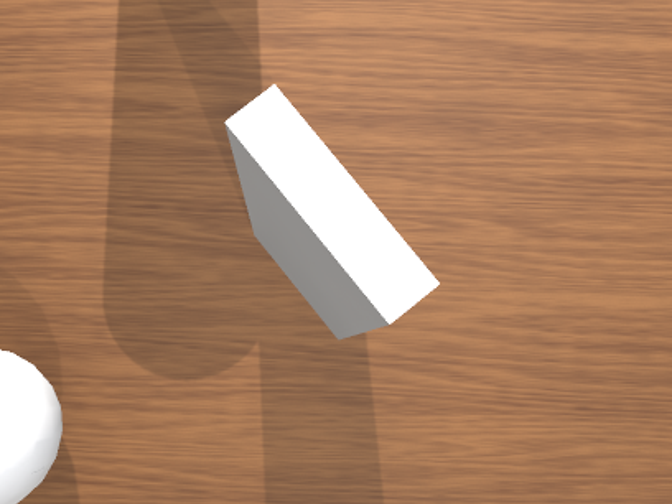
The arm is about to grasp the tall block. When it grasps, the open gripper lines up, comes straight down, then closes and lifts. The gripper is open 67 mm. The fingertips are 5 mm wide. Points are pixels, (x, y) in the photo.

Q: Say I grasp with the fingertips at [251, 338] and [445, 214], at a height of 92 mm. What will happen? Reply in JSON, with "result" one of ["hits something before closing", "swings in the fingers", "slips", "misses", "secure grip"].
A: {"result": "secure grip"}
